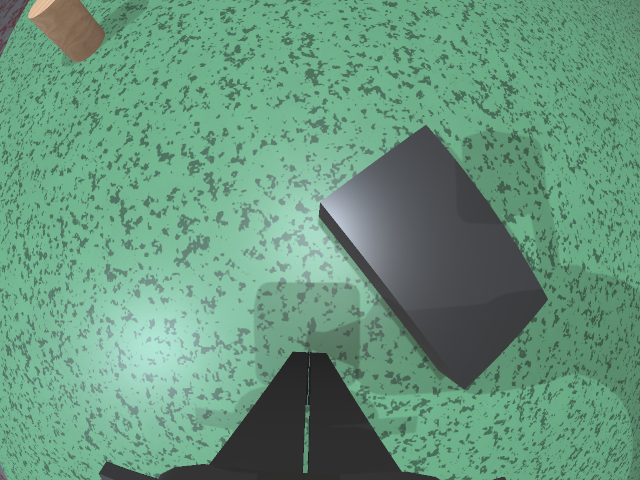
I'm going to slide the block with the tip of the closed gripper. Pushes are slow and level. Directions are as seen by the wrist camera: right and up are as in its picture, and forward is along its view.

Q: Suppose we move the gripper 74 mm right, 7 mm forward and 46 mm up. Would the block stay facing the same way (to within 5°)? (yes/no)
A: no

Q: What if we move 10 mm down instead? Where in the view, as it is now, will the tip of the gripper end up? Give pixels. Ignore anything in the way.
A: (309, 376)
